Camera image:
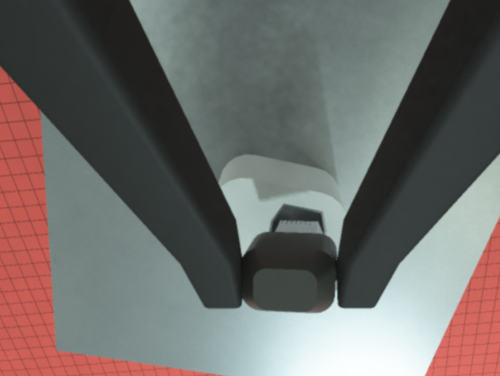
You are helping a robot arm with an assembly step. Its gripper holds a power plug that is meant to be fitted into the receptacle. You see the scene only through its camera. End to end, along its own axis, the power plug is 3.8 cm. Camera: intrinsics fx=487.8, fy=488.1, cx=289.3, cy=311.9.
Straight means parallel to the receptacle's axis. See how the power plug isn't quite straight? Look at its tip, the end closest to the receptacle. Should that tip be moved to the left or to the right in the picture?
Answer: Left

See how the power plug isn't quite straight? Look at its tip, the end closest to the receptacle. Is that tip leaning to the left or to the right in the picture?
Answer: Right

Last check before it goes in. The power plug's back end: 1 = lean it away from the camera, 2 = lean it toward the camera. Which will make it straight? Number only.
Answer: 1

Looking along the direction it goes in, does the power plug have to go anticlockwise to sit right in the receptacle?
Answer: No

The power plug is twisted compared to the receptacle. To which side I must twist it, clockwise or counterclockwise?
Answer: Clockwise
